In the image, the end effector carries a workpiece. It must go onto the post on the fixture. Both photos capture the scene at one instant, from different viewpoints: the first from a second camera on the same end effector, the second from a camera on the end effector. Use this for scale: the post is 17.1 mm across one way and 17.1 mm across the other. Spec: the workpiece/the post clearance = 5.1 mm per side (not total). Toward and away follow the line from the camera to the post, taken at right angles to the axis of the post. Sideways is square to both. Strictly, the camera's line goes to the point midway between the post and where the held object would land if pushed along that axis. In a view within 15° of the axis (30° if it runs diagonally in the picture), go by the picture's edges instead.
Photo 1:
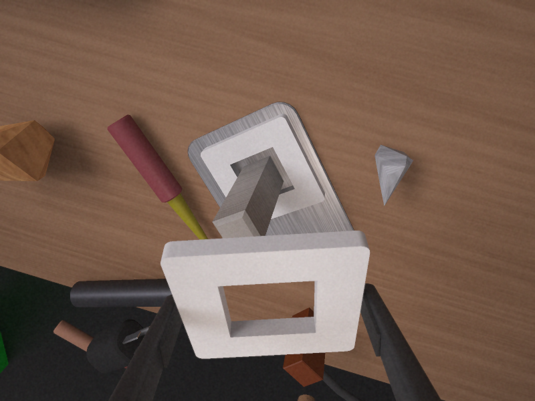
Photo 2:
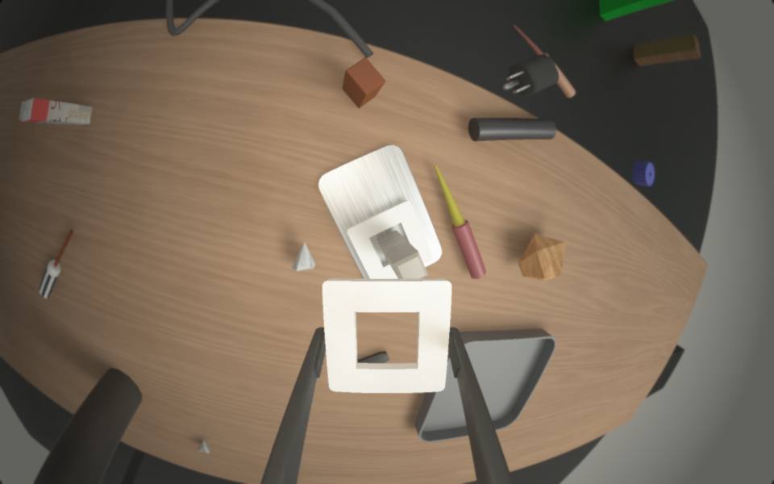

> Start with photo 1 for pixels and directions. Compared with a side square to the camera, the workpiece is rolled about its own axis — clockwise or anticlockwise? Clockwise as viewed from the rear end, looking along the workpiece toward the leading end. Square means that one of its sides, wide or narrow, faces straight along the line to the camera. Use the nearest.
Anticlockwise

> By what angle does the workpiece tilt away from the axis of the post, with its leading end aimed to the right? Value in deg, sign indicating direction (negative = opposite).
-15

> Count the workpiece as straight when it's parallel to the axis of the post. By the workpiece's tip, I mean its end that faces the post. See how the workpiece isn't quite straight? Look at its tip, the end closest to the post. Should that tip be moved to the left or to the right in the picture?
Right

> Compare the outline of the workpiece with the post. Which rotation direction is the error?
Clockwise

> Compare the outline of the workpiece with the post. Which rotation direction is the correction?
Counterclockwise

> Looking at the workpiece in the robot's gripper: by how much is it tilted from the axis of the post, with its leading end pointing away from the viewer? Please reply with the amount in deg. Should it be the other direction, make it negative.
-7

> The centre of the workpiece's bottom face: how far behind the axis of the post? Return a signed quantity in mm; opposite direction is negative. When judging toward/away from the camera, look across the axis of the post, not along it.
-19.9

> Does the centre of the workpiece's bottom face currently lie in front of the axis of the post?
Yes
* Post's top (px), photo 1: [236, 234]
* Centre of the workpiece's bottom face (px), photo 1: [269, 294]
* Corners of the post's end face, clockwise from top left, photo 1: [216, 226], [242, 217], [256, 241], [231, 249]
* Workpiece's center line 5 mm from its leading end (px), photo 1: [270, 309]
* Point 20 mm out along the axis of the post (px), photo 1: [223, 263]
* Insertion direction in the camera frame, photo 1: [0.19, -0.50, 0.85]
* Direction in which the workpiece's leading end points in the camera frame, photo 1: [-0.02, -0.66, 0.75]
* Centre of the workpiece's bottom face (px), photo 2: [386, 336]
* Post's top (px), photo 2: [411, 270]
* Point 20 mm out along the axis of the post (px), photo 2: [422, 284]
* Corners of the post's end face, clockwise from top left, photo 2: [397, 266], [417, 256], [425, 274], [406, 284]
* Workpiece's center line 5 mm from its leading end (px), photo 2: [386, 341]
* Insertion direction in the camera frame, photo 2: [-0.20, -0.26, 0.94]
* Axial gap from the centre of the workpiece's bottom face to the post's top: 47.2 mm
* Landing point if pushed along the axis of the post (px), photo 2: [371, 292]
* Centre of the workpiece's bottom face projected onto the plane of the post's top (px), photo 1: [291, 213]

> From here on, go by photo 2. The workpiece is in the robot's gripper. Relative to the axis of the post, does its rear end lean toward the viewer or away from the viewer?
Toward

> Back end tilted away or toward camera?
toward
